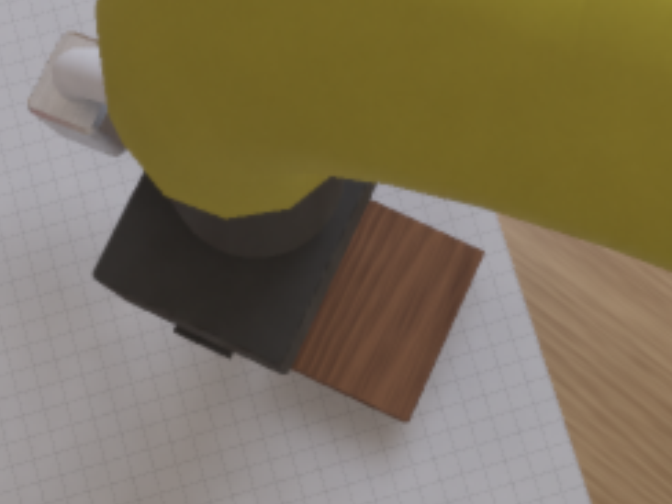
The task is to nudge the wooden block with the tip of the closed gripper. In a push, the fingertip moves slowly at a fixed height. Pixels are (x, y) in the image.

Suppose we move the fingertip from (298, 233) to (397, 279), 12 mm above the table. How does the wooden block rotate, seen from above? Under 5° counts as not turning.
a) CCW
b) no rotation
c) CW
c
